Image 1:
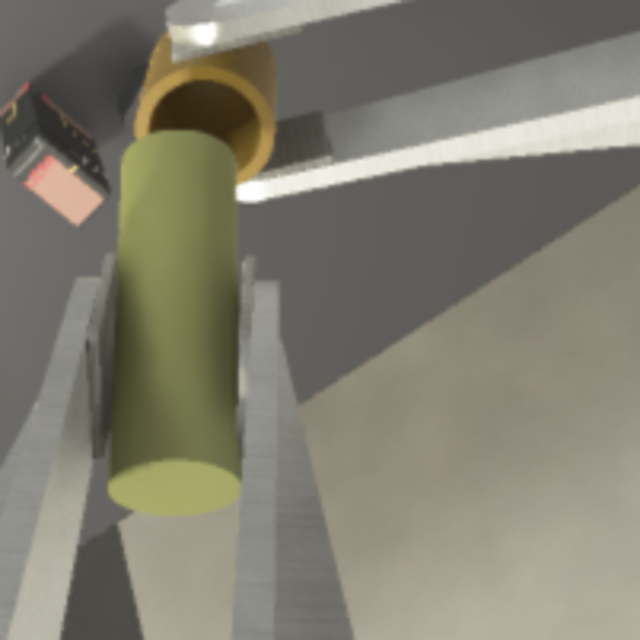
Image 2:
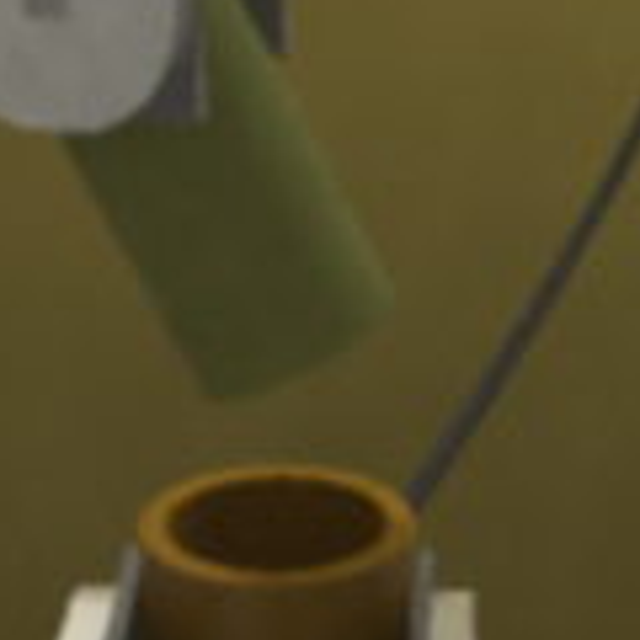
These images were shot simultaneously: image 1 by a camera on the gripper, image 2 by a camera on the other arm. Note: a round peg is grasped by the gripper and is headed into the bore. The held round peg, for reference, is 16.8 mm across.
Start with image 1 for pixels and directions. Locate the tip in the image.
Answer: (179,164)
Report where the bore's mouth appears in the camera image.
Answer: (204,131)
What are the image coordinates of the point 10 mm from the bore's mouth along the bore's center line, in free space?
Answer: (200,159)
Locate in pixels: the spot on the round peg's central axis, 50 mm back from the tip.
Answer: (175,482)
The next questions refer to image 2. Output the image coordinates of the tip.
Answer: (298,346)
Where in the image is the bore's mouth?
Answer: (277,522)
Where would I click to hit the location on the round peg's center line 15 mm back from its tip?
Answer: (207,176)
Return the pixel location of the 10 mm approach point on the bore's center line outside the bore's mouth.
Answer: (275,405)
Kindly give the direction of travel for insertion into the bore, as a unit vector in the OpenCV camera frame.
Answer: [-0.01, 0.91, 0.41]
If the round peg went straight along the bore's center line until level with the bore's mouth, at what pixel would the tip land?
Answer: (301,508)
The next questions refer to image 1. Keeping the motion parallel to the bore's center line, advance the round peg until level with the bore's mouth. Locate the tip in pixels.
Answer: (186,125)
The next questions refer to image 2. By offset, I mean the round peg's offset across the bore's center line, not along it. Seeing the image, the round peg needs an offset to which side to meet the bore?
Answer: The left
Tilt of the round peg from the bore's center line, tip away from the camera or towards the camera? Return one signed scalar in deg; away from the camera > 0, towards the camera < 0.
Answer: -6
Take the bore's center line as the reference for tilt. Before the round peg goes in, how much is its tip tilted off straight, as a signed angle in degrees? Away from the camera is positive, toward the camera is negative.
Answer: -6°
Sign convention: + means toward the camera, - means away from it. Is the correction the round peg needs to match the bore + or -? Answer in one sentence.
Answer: The correction is +.
